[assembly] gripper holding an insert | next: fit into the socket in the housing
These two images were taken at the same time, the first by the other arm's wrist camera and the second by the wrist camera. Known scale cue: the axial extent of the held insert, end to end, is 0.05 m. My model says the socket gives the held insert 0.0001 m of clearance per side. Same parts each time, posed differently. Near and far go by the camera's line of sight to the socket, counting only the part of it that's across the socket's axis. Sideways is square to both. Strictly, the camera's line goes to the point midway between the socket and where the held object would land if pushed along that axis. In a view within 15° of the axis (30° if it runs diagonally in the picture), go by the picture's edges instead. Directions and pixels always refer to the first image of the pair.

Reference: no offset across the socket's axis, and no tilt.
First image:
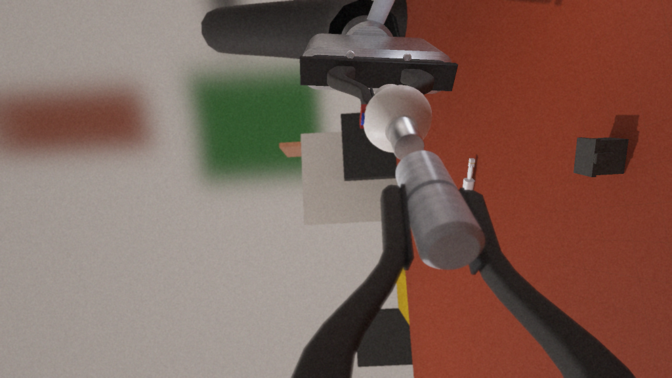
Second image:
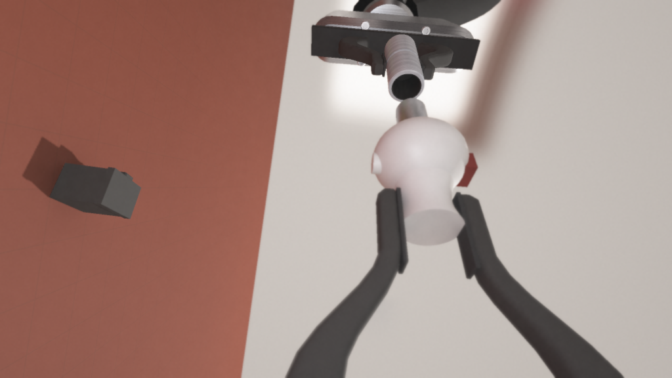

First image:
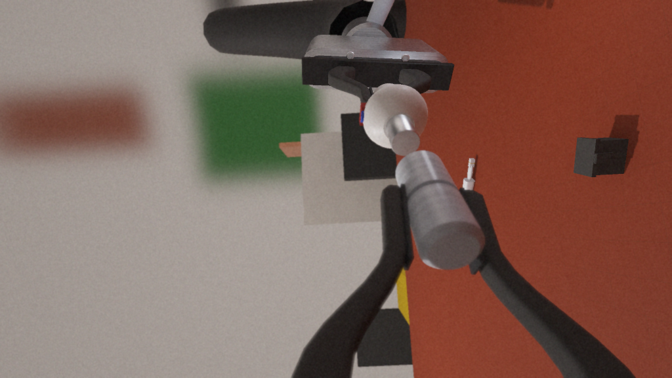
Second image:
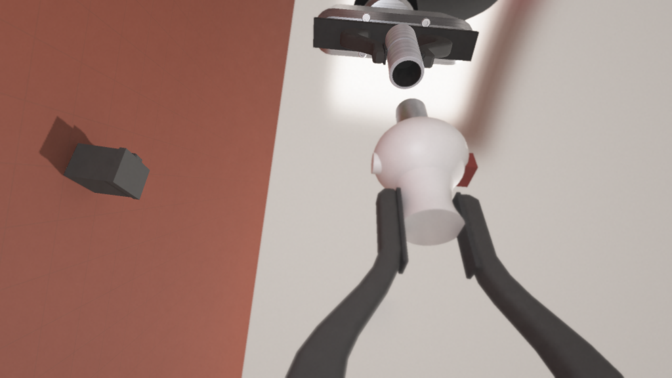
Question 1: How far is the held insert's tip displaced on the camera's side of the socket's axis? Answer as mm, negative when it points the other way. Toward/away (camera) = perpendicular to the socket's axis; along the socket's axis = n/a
-1.6
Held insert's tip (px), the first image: (405, 143)
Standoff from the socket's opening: 22.3 mm

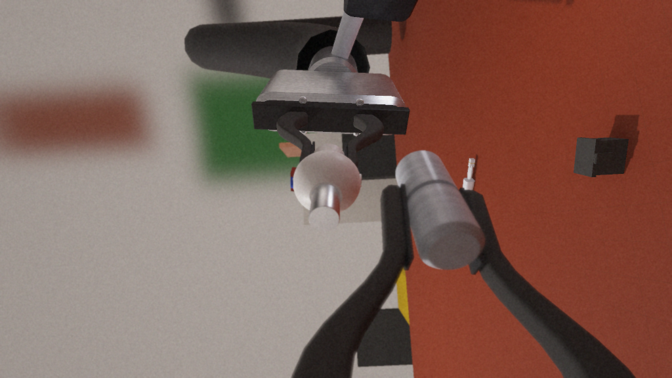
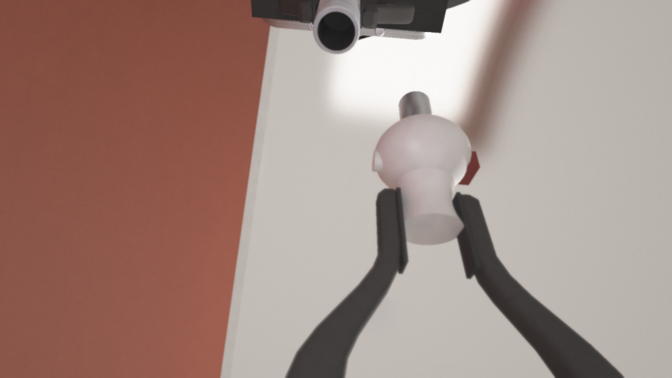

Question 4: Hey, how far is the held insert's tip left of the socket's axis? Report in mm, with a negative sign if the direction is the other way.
31.6

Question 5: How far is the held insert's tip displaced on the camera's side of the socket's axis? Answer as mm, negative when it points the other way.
-14.6
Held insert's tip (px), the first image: (324, 219)
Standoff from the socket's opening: 1.6 mm
